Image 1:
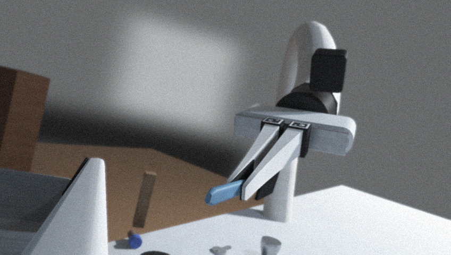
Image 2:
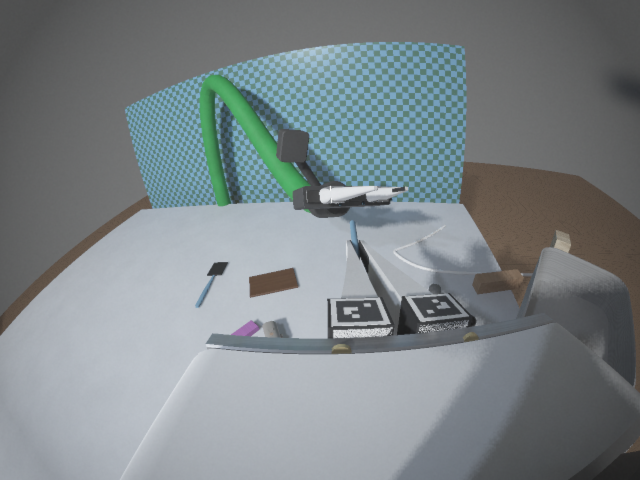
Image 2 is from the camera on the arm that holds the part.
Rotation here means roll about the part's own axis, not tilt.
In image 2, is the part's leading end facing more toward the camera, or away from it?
away

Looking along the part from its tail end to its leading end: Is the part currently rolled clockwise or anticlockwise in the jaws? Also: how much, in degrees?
anticlockwise, 9 degrees
